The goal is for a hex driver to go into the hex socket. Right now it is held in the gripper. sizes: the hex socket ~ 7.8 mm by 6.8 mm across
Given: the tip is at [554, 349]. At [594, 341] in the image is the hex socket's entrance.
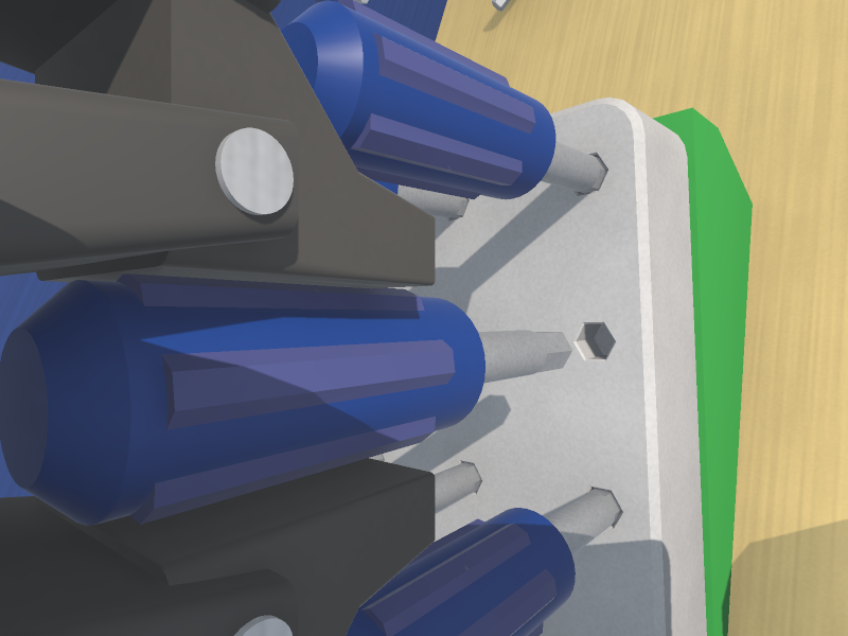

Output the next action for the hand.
Swing the hex driver's back end 5° further from the camera, pivoting on its tip. Shift the hex driver 0.6 mm further from the camera. Then slide it straight in.
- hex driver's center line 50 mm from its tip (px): [326, 374]
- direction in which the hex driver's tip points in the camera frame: [0.62, 0.00, 0.78]
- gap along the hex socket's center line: 16.4 mm
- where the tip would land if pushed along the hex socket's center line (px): [596, 342]
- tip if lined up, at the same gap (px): [550, 349]
